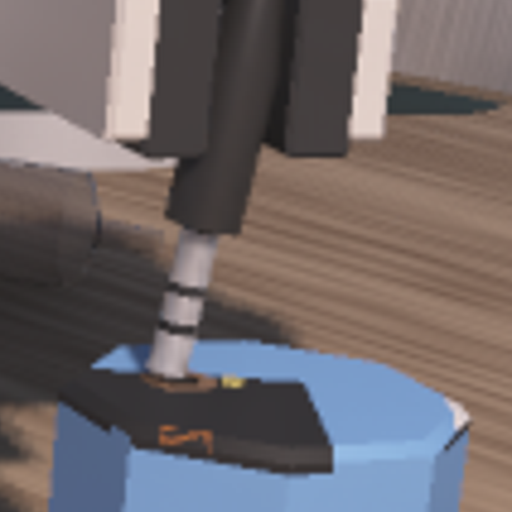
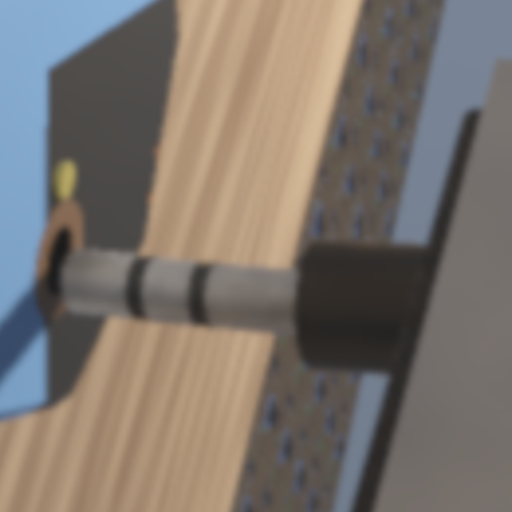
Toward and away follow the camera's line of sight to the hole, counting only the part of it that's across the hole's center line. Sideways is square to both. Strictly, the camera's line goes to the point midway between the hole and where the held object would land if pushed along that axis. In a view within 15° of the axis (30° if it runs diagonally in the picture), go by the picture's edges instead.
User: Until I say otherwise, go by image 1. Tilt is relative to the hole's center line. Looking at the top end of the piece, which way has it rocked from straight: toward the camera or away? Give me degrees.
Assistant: Away from the camera, 4°
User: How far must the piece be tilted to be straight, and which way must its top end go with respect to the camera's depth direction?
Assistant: 4 degrees, top end toward the camera
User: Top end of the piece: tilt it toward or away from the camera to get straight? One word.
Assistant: toward
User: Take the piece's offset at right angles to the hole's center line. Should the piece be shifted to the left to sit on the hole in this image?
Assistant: No
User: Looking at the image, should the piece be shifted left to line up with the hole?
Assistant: No
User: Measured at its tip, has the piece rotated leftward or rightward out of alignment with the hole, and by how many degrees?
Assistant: Leftward, 8°
